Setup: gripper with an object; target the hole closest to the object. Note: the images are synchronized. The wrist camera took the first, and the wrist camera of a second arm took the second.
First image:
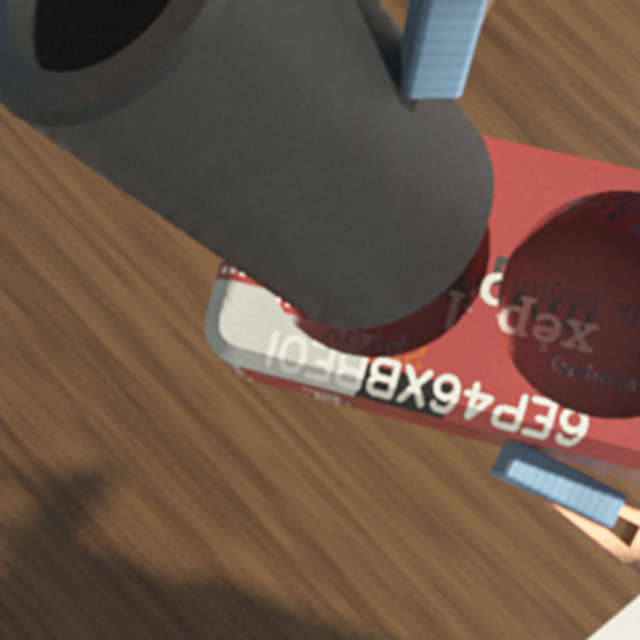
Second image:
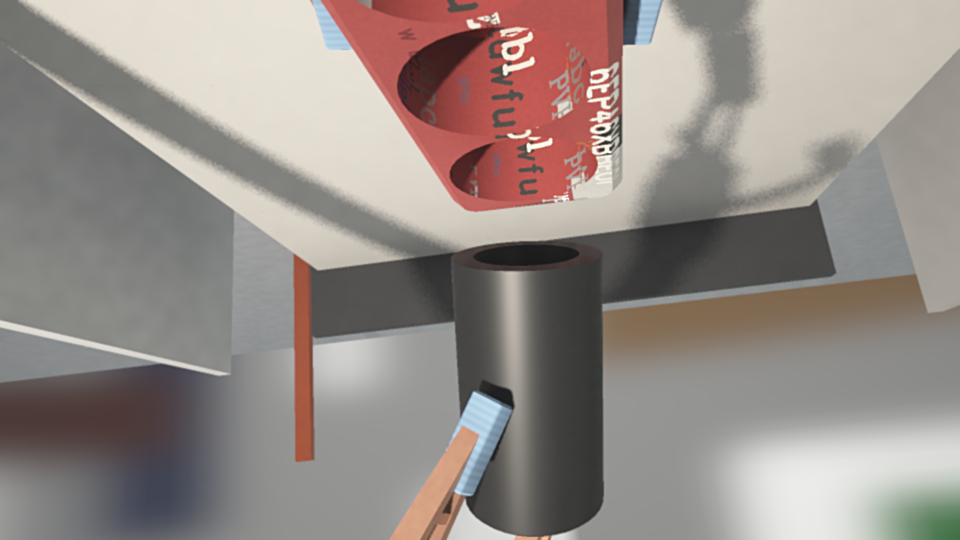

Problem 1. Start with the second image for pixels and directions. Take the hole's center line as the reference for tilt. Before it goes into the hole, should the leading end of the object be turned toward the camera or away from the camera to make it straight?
away
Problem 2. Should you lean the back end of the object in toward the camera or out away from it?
toward
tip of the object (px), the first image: (373, 211)
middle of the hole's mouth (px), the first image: (375, 247)
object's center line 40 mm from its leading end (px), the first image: (202, 50)
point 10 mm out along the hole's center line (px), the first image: (377, 232)
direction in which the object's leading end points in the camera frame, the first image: [0.58, 0.22, 0.79]
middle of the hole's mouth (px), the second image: (523, 172)
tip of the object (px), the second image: (525, 254)
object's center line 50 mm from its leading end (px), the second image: (533, 471)
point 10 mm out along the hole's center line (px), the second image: (526, 216)
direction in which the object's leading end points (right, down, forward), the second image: [-0.05, -0.97, -0.22]
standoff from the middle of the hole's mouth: 18.0 mm
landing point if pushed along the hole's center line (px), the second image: (520, 175)
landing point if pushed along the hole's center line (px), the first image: (370, 240)
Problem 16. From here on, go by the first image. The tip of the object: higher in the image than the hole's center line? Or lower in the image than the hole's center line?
higher
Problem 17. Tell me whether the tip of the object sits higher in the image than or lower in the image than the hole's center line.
higher
